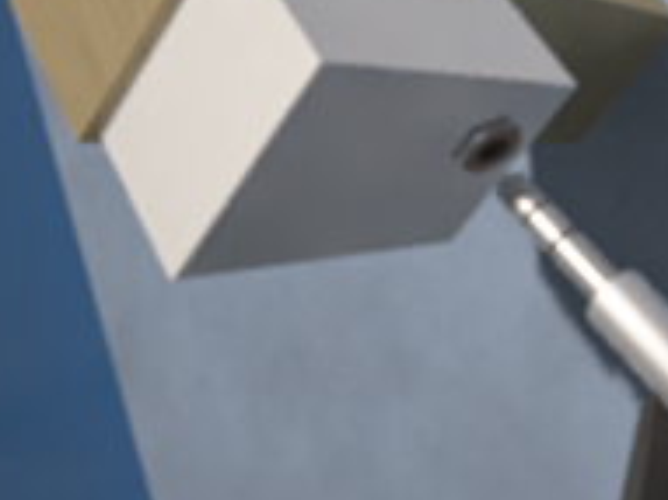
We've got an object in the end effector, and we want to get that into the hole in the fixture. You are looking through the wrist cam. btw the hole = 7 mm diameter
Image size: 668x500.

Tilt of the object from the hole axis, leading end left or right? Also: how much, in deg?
Left, 6°
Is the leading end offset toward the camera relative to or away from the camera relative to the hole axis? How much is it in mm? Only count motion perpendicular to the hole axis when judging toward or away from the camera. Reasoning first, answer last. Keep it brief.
Leading end at [507, 182], hole at [492, 150]
Gap along the axis ≈ 8.4 mm
Pushed straight in, it lands at [483, 149]
Its miss has a component of 6.2 px toward the camera
Scale that way ≈ 2.55 px/mm
Offset = 6.2 / 2.55 = 2.4 mm
Final answer: Toward, 2.4 mm
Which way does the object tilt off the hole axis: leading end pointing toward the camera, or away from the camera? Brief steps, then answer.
If it were straight, the object would be seen about 64° from end-on
It's seen about 60° from end-on
Its tail end leans 64 - 60 = 4° toward the camera, so its leading end points away from the camera
Final answer: Away
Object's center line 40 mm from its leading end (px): [651, 336]
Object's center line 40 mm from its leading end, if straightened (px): [632, 358]
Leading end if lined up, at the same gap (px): [516, 182]
